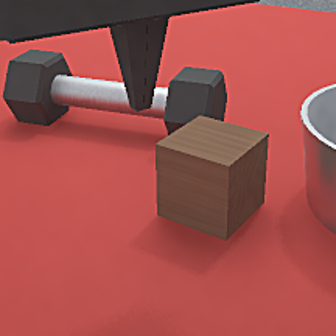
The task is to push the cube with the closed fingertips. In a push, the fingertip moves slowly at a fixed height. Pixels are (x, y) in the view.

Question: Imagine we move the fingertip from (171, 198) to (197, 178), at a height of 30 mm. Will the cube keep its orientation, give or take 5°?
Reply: Yes.
